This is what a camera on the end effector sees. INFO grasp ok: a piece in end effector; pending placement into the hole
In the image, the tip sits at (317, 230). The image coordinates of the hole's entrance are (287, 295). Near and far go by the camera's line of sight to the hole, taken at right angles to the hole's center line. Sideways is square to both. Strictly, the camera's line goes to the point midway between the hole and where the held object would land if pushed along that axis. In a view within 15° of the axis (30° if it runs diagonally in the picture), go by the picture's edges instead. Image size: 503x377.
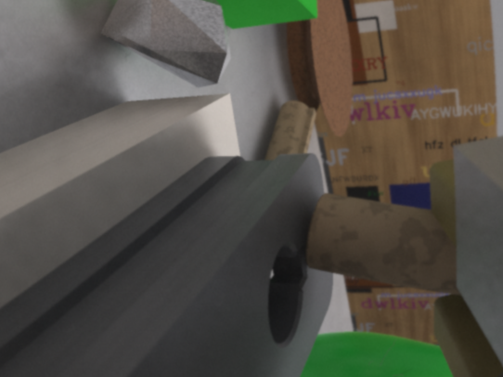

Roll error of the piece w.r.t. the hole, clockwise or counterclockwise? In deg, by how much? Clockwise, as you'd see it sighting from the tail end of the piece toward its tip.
Counterclockwise, 1°
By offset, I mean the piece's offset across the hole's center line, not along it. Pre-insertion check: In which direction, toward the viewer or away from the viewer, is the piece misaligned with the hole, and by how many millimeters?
Away from the viewer, 11.6 mm
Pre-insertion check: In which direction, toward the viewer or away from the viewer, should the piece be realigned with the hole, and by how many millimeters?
Toward the viewer, 11.6 mm
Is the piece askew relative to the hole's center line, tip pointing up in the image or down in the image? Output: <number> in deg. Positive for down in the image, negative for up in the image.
-11
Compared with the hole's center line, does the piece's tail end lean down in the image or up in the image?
Down
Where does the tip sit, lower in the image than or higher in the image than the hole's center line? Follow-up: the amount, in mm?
Higher, 11.7 mm
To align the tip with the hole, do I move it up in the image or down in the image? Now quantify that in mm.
Down, 11.7 mm
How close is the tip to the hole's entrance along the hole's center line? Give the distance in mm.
1.5 mm
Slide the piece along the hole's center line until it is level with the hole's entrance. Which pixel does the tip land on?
(309, 230)
